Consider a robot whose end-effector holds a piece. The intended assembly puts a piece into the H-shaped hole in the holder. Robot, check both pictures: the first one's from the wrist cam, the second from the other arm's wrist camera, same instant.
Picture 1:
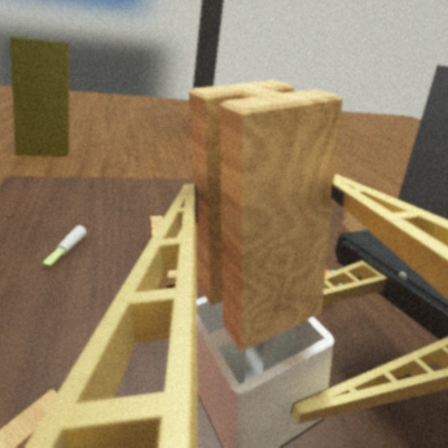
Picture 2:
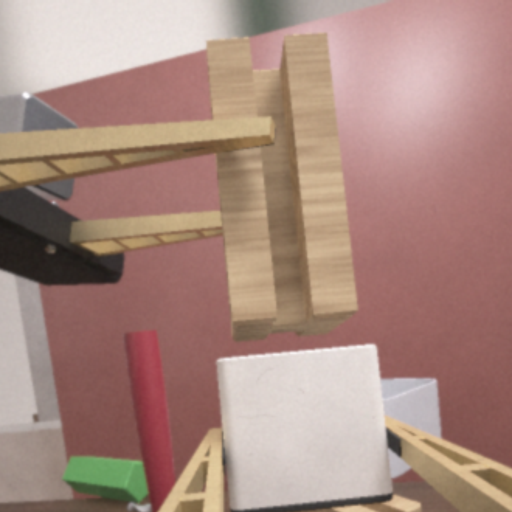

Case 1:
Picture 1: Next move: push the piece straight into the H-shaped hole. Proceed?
Yes. It's lined up and straight, so guide it straight in.
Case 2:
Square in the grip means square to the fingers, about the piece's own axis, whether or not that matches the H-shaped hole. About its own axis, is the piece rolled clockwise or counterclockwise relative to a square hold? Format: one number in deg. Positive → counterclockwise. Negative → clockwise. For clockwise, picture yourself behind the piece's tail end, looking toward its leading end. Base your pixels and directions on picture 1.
23
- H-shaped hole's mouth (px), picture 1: (255, 321)
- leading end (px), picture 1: (256, 301)
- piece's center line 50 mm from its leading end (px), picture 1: (258, 189)
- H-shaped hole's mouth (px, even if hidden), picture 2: (287, 359)
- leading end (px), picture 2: (287, 330)
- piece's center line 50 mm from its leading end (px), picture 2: (272, 180)
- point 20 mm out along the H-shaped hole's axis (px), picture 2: (281, 298)
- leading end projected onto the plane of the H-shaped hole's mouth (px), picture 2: (290, 359)
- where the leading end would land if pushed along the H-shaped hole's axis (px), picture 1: (255, 319)
